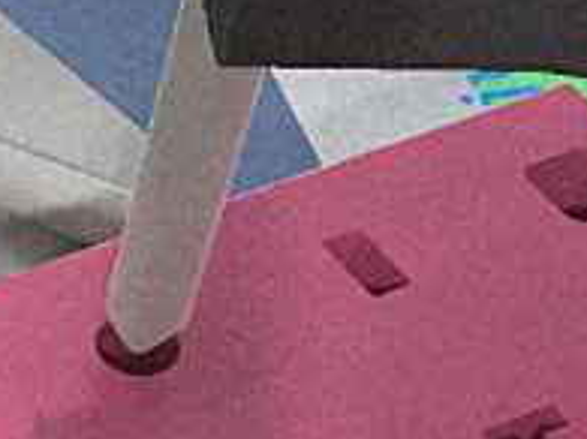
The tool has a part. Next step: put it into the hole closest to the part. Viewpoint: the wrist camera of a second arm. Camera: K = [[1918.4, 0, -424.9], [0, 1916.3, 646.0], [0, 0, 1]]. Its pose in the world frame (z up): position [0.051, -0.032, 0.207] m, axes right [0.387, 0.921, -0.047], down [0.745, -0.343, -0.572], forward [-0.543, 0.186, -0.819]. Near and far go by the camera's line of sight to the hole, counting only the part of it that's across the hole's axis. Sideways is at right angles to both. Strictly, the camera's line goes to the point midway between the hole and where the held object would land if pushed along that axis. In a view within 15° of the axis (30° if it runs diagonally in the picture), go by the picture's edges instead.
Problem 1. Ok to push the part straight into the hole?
Yes. It's lined up and straight, so guide it straight in.

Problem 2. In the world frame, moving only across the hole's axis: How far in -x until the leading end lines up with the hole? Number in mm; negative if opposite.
-0.1

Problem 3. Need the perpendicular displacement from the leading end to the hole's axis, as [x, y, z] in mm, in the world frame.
[0.1, 0.0, 0.0]

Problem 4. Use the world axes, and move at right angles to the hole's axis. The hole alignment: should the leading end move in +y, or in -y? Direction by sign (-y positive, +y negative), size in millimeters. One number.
0.0
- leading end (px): [137, 343]
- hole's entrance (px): [137, 345]
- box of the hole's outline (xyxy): [94, 314, 180, 376]
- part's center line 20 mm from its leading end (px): [175, 206]
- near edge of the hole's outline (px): [129, 374]
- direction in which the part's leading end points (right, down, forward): [0.04, 0.57, 0.82]

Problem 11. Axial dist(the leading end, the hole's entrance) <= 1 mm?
yes
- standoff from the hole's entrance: 0.2 mm
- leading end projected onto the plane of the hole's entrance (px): [137, 344]
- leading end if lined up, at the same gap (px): [137, 344]
